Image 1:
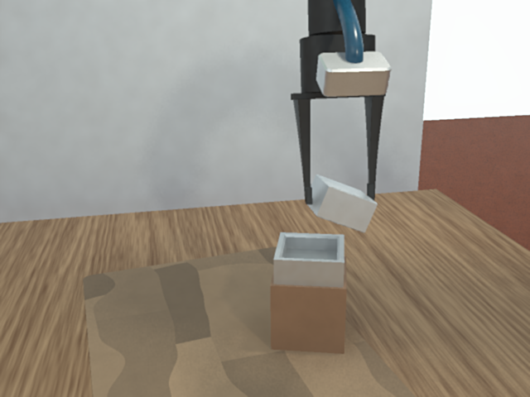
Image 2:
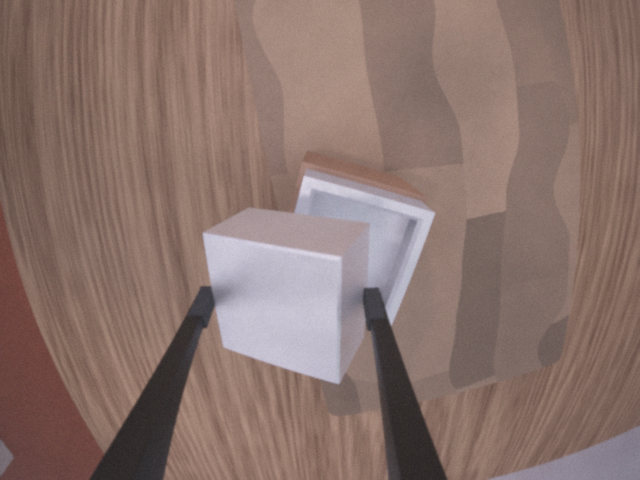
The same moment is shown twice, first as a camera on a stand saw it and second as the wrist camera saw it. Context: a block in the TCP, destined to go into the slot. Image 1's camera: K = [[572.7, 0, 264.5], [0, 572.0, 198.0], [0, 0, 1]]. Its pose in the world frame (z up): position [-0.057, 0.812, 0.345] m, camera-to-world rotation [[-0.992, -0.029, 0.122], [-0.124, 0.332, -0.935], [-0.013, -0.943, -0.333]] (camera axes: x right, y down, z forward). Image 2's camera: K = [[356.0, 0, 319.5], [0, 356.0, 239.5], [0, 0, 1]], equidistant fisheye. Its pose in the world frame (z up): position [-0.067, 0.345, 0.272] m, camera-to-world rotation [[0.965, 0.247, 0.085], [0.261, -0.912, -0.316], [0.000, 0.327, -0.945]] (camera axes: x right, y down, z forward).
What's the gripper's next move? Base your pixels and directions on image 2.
Tilt the block's rear end 24° right and 2° closer to the camera, pivoting on its leading end. Twist it 15° clockwise, as seen from its rear end. Move the block 20.5 mm right and 8.3 mm farther from the camera. Then push it straight in.
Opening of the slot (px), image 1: (310, 246)
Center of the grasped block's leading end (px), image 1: (333, 217)
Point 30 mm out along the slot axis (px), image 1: (310, 218)
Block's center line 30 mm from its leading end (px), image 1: (345, 189)
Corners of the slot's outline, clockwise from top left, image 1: (286, 235), (337, 236), (337, 259), (281, 256)
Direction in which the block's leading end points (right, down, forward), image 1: [-0.37, 0.91, 0.19]
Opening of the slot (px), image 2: (352, 257)
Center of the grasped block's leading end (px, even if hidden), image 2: (307, 272)
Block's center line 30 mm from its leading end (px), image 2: (270, 311)
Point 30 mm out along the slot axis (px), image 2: (358, 283)
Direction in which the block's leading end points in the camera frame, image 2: [0.40, -0.37, 0.84]
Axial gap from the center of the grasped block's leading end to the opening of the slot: 32.8 mm
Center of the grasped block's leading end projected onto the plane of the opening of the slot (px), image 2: (309, 245)
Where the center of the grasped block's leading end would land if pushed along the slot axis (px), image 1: (332, 247)
